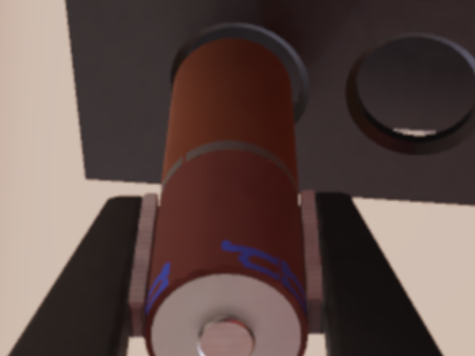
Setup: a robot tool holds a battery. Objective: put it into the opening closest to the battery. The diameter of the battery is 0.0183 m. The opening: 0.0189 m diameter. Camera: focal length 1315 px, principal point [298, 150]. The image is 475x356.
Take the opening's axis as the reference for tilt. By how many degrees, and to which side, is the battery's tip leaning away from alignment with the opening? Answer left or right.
7 degrees, left

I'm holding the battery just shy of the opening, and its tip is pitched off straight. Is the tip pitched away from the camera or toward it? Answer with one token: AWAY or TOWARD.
AWAY

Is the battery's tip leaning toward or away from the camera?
It's leaning away from the camera.

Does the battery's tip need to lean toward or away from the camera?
It needs to lean toward the camera.

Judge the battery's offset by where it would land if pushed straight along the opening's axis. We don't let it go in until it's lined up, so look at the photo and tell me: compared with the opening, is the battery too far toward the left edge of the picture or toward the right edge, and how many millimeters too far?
Toward the left edge, 0.7 mm
